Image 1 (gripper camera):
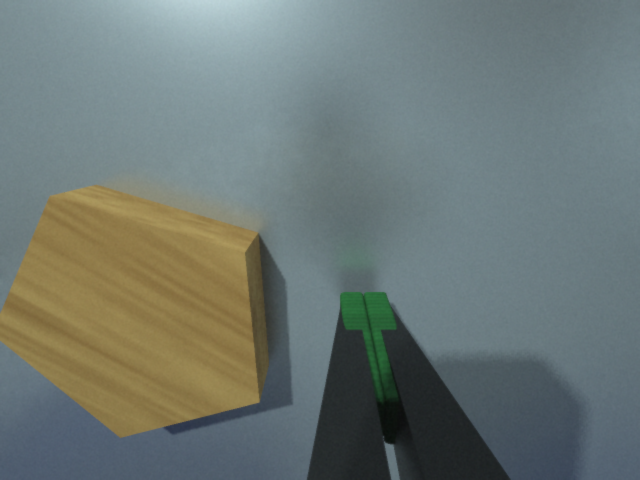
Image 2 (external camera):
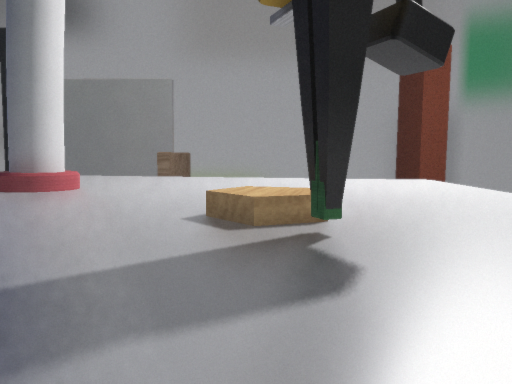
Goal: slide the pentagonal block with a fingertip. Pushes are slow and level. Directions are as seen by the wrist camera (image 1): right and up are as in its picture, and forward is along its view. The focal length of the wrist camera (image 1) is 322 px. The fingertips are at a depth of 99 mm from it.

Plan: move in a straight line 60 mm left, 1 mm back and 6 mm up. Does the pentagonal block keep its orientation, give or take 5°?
No.
